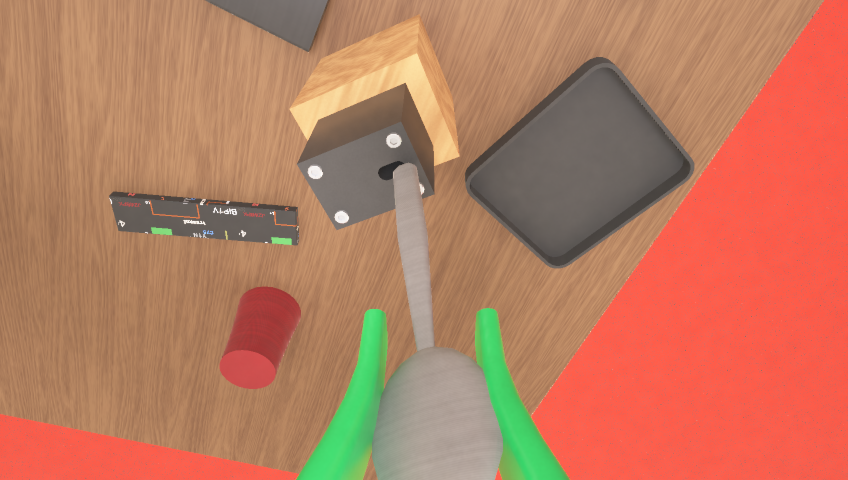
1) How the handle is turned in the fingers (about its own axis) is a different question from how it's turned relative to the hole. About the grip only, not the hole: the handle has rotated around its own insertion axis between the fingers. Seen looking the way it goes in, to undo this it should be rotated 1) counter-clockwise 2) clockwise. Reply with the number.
2

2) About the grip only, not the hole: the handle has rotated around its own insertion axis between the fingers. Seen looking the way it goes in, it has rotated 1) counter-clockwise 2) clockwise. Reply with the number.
1

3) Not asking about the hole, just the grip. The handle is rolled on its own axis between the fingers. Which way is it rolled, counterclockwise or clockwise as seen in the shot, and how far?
Counterclockwise, 18°

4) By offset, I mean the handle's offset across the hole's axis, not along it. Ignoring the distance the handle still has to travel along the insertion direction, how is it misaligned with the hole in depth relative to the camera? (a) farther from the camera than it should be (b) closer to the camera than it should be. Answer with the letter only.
b

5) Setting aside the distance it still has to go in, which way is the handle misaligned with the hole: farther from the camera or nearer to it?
Nearer

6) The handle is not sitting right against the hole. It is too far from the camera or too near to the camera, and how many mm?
Too near to the camera, by 2.4 mm.

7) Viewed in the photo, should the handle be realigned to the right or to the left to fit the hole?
Left

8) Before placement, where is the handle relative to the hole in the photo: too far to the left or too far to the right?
It's too far to the right.

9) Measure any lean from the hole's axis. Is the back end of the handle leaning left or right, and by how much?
Right, 5°

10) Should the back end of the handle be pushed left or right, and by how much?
Left, 5°
